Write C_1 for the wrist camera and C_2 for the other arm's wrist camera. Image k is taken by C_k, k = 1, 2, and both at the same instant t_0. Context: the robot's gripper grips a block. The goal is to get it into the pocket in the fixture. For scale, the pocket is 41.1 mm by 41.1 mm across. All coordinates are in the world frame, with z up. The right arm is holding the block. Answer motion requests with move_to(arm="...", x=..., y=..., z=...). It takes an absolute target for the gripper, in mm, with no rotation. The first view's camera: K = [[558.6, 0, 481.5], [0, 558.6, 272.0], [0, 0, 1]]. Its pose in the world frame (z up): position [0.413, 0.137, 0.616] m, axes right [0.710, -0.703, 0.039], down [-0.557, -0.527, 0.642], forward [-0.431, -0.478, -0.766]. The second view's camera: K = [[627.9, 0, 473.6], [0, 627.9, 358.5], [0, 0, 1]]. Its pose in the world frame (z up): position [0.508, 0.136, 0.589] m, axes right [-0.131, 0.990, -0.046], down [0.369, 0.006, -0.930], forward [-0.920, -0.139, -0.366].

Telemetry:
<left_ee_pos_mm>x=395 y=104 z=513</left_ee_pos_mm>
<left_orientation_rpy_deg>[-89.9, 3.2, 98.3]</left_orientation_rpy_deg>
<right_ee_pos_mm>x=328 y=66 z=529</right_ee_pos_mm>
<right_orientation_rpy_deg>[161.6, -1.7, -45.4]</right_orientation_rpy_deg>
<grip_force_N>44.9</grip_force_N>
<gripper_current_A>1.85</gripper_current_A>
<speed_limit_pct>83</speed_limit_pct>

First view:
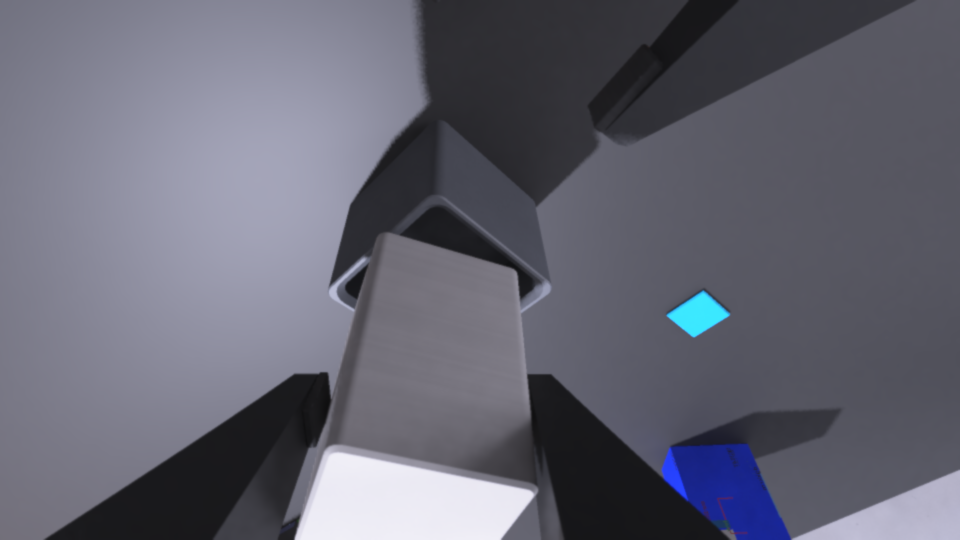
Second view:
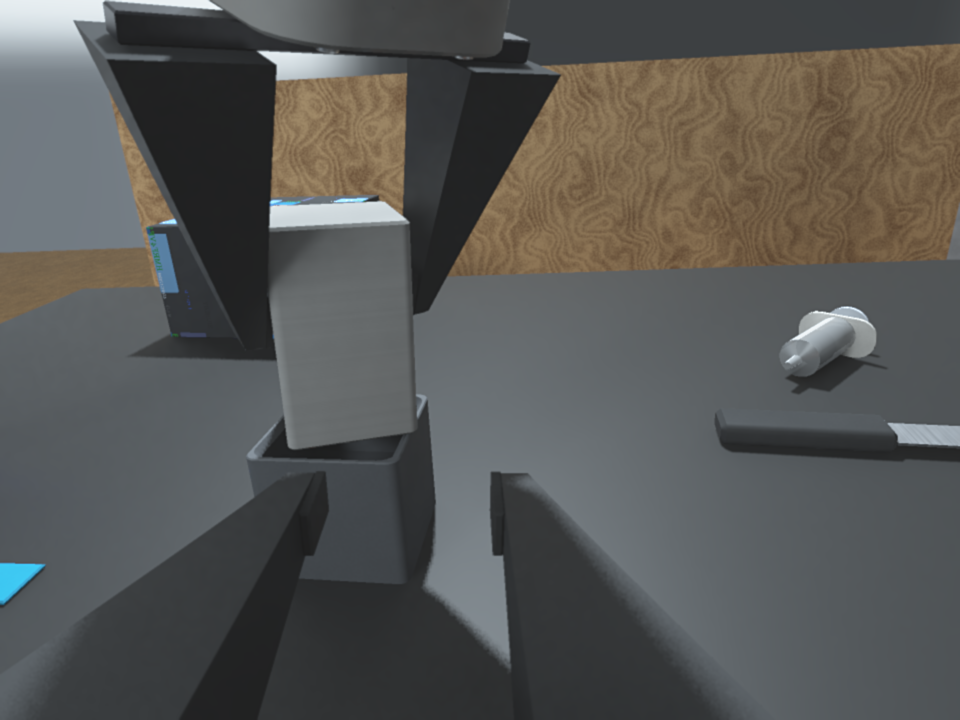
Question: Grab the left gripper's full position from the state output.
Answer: x=395 y=104 z=513
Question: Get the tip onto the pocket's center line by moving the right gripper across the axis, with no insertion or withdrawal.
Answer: move_to(arm="right", x=332, y=66, z=529)
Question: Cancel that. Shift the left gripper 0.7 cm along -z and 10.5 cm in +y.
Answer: move_to(arm="left", x=395, y=209, z=506)
